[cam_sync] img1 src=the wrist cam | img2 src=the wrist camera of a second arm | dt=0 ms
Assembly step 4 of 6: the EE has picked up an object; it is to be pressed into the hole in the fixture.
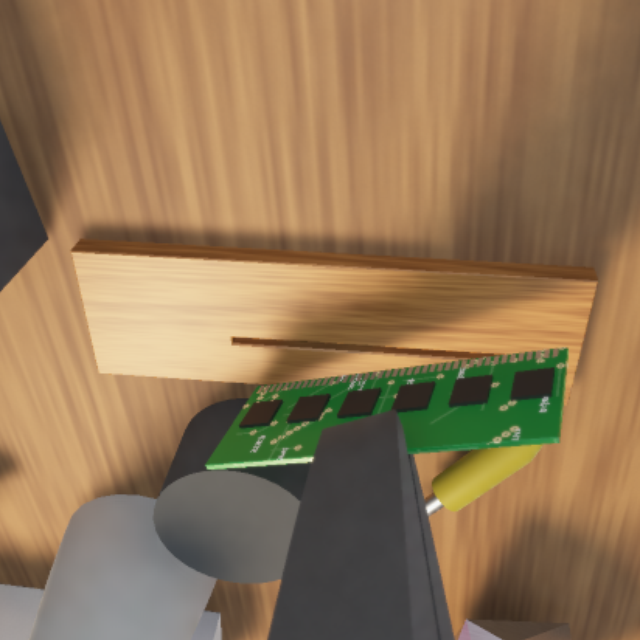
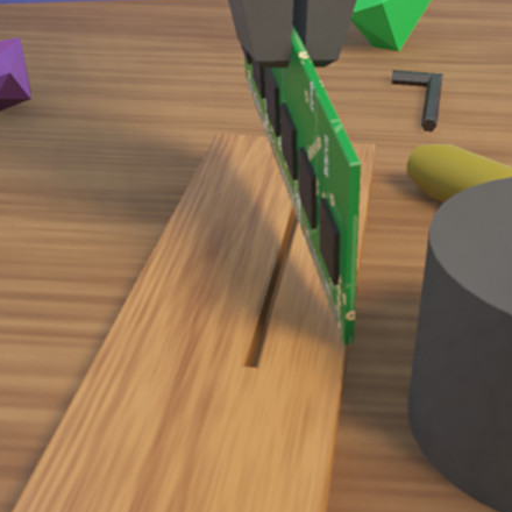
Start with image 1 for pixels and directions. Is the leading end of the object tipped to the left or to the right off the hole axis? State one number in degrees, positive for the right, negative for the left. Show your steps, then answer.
Leading end at (399, 370)
10 mm back along its center line: (390, 392)
If it were straight, that would be at (397, 394)
The difference has a component of 7.9 px to the left
At about 4.06 px/mm, that's 7.9 / 4.06 = 1.9 mm
Its tail end leans asin(1.9 / 10) = 11° that way, so its leading end points to the right
Answer: 11
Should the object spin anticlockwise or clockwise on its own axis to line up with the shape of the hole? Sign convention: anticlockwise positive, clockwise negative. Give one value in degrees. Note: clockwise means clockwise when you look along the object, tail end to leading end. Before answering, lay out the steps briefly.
Across its leading end, its midline runs from (264, 387) to (559, 350)
Matched to the hole, that would run from (253, 343) to (559, 399)
So it's rolled about 20° anticlockwise
Answer: -20
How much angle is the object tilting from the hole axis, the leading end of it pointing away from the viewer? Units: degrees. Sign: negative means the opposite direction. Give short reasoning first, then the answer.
If it were straight, the object would be seen about 36° from end-on
It's seen about 36° from end-on
Its tail end leans 36 - 36 = 0°
Answer: 0
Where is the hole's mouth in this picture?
(389, 351)
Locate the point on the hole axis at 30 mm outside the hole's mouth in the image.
(383, 423)
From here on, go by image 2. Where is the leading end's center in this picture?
(290, 190)
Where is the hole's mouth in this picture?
(287, 236)
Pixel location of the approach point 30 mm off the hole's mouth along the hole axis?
(290, 85)
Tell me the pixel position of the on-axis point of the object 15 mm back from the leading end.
(288, 122)
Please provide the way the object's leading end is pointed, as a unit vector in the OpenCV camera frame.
[0.02, 0.70, 0.72]
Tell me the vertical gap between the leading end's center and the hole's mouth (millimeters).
8.5 mm
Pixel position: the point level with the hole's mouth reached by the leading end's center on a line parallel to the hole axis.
(289, 229)
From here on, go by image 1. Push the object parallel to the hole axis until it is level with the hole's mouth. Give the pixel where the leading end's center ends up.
(400, 351)
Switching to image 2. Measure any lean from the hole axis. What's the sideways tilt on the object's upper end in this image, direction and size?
Left, 2°
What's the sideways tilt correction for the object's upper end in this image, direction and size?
Right, 2°
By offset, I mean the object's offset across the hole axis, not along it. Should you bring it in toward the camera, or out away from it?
In toward the camera
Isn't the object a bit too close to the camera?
No
